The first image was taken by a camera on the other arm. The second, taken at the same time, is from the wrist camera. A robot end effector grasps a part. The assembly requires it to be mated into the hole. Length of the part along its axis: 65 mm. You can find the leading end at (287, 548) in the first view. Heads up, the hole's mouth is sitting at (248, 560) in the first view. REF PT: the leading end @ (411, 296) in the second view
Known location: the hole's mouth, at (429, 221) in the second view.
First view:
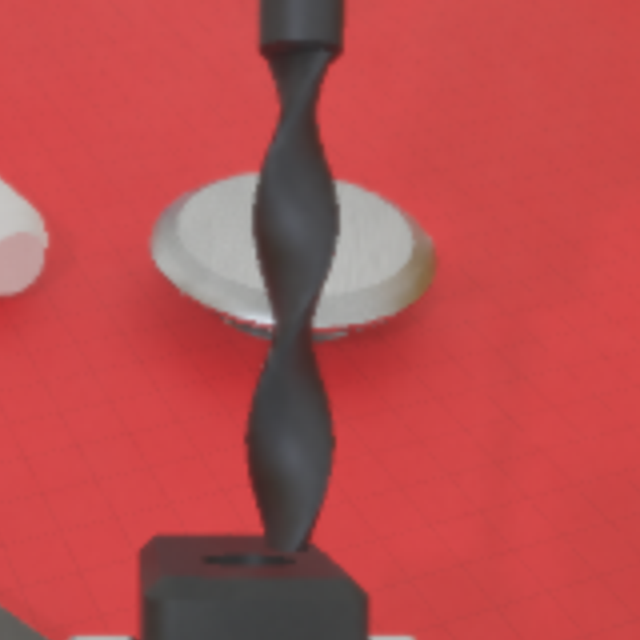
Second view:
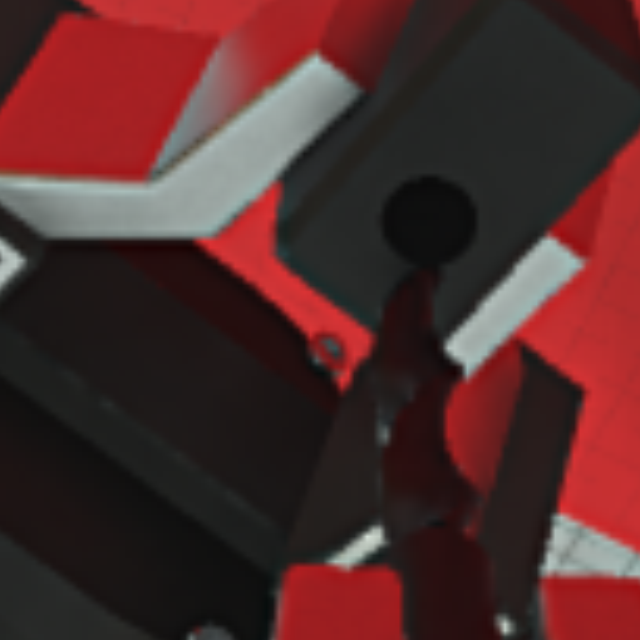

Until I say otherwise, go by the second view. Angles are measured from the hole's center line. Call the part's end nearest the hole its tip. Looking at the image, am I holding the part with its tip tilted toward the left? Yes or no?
Yes
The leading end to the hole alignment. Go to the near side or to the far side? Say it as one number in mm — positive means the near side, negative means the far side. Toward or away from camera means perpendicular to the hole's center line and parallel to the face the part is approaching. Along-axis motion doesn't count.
5.3
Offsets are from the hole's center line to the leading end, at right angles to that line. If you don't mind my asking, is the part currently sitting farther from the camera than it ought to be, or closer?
farther
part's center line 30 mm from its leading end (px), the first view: (298, 136)
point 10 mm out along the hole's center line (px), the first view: (248, 425)
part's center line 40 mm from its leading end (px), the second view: (439, 612)
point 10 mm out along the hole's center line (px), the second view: (430, 280)
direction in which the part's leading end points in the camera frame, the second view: [0.01, -0.24, 0.97]
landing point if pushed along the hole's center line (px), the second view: (411, 287)
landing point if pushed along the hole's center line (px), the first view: (287, 569)
